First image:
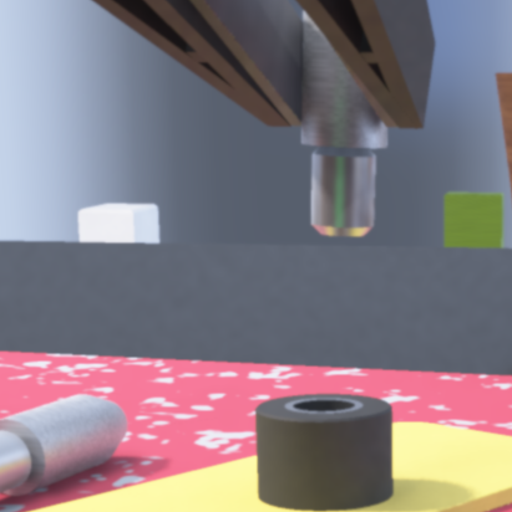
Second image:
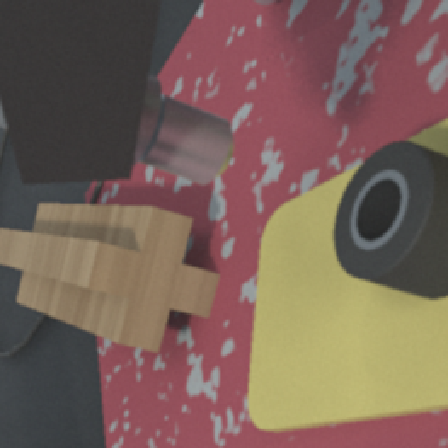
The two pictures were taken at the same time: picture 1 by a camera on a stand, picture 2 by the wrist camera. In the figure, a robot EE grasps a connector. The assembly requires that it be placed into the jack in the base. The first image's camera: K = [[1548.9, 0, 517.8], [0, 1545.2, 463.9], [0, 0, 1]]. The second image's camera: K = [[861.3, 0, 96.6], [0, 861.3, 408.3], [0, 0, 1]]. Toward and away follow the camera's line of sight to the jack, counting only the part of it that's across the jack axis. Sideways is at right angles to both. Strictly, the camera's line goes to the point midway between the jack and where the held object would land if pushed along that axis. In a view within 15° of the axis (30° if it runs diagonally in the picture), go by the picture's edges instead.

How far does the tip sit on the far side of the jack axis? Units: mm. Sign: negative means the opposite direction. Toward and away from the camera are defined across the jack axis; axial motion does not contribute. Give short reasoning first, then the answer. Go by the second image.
The second image: tip at (221, 154), jack at (378, 210)
The first image: tip at (342, 233), jack at (324, 405)
Let g be the gap along the axis, d the offset away from the second image's camera, and s the offset downward in the second image
s ≈ -0.3 mm
In the second image it looks 24.4 mm out along the axis: 0.8 g + 0.61 d = 24.4
In the first image it looks 3.5 mm across the axis (right is positive): 0.96 d - 0.29 s = 3.5
Solving: g = 27.8 mm, d = 3.6 mm
=> 3.6

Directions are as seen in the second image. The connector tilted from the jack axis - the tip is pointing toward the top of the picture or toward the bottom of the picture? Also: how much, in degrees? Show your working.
Tip at (221, 154)
10 mm back along its center line: (163, 133)
If it were straight, that would be at (163, 135)
The difference has a component of 2.0 px toward the top of the picture
At about 7.22 px/mm, that's 2.0 / 7.22 = 0.3 mm
Its back end leans asin(0.3 / 10) = 2° that way, so its tip points toward the bottom of the picture
=> down, 2°

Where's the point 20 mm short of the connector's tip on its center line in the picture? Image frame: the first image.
(345, 106)

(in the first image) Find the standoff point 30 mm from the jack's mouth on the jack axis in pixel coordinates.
(320, 221)

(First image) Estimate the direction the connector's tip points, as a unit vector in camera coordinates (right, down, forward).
[-0.05, 0.97, 0.24]

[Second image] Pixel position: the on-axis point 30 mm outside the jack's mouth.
(219, 156)

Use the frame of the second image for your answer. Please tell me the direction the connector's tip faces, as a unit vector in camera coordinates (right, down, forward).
[0.90, 0.21, 0.38]

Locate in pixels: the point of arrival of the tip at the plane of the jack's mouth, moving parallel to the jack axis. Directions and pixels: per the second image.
(366, 203)

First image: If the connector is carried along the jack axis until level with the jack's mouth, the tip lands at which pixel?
(345, 404)

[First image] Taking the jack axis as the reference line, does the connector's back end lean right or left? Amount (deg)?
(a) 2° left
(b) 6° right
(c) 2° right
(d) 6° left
c

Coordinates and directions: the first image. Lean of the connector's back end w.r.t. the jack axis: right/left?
right
